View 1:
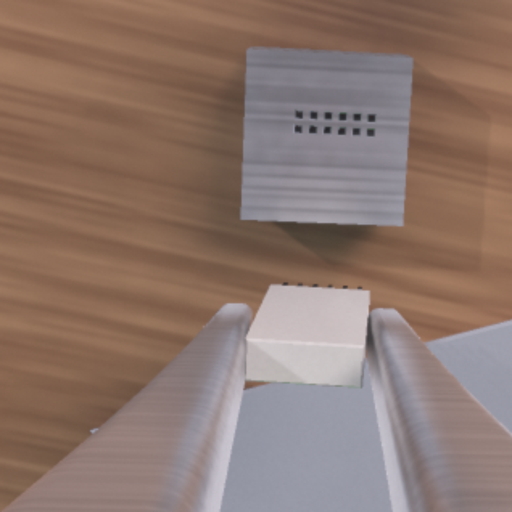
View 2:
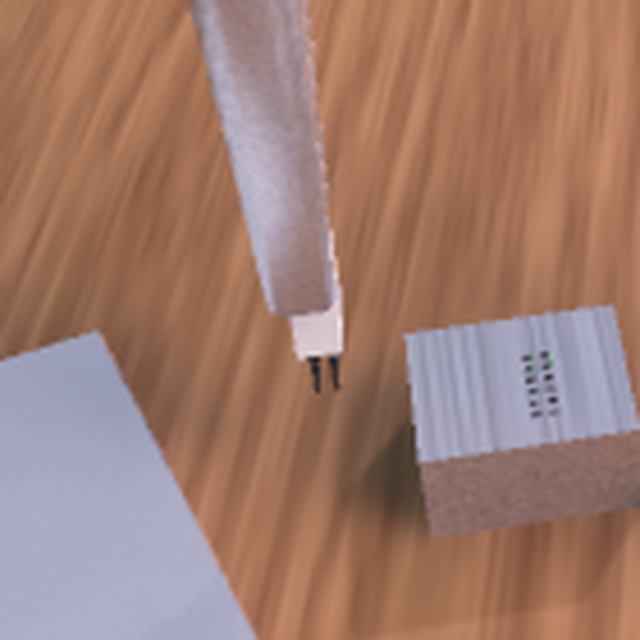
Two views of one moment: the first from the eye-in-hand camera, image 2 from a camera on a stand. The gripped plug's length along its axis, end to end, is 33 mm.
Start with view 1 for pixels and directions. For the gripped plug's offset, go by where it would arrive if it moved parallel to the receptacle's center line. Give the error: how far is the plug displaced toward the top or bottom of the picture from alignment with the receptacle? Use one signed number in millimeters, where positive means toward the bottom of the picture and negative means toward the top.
+28.4 mm

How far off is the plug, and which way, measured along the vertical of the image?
28.4 mm toward the bottom
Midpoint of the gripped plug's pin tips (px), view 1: (322, 293)
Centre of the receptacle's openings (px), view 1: (335, 123)
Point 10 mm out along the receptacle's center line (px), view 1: (336, 130)
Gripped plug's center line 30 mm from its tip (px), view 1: (306, 355)
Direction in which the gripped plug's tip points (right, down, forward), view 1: [0.02, -0.14, 0.99]
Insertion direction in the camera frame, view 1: [-0.06, -0.15, 0.99]
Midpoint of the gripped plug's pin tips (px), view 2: (326, 364)
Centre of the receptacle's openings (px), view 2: (540, 383)
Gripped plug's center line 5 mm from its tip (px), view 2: (320, 333)
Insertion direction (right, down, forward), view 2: [0.02, 0.80, 0.60]
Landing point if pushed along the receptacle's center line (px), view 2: (334, 409)
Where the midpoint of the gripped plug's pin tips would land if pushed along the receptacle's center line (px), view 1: (322, 280)
